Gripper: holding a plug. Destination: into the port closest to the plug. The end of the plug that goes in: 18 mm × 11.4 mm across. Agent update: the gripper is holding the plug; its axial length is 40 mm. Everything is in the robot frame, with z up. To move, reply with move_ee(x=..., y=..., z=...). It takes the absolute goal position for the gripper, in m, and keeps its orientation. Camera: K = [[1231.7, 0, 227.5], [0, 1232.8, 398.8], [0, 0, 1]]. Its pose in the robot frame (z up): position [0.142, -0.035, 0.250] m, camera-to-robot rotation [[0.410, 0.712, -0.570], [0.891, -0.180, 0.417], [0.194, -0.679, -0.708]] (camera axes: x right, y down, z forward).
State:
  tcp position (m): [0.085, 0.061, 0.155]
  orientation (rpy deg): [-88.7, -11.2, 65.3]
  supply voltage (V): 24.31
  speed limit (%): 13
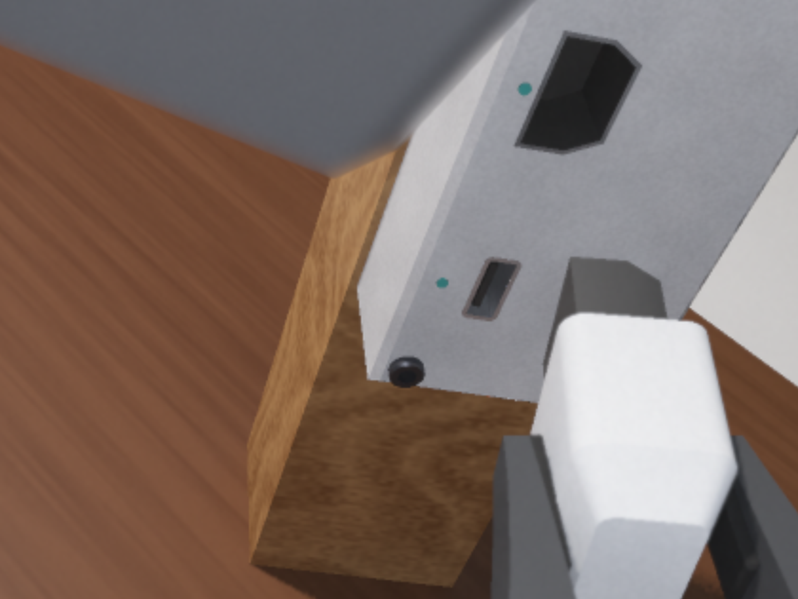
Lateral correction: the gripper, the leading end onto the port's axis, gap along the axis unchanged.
move_ee(x=0.087, y=0.065, z=0.159)
